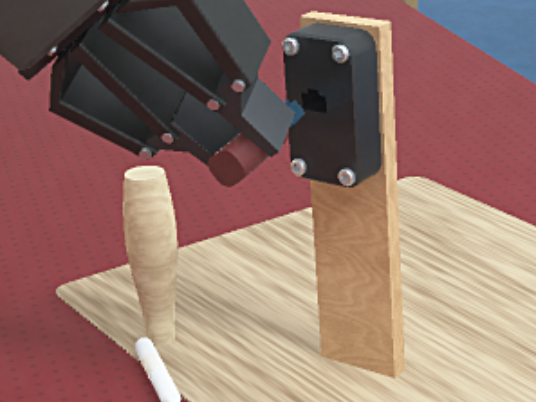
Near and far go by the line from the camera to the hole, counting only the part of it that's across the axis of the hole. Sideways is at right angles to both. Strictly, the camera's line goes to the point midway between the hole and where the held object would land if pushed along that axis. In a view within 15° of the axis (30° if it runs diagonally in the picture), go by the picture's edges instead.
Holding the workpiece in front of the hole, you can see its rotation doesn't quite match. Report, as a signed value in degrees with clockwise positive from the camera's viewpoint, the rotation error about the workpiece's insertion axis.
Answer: -35 degrees

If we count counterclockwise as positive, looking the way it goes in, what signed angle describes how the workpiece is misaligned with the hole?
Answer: 35°

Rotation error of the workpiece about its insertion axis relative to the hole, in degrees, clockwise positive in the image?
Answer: -35

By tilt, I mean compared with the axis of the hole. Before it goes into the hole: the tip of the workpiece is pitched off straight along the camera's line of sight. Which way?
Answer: Toward the lens

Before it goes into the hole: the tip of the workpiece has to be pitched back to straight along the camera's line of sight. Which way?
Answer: Away from the lens

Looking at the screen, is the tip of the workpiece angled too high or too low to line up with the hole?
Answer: Too high

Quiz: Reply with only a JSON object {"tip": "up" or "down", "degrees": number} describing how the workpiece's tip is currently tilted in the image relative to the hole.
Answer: {"tip": "up", "degrees": 10}

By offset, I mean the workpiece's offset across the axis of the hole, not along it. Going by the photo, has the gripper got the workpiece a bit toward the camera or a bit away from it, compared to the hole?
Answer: A bit away from the camera, 5.5 mm.
